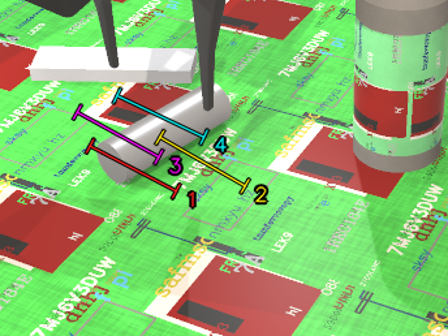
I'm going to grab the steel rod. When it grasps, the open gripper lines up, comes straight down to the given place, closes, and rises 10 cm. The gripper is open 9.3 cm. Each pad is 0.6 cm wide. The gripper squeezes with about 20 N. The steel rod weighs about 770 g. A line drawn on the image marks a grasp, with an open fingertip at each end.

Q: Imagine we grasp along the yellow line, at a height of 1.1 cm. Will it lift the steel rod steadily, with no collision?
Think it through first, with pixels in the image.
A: Open fingertips: (159, 137) and (245, 186)
Way in: a finger hits the steel rod at (158, 112).
Answer: No.
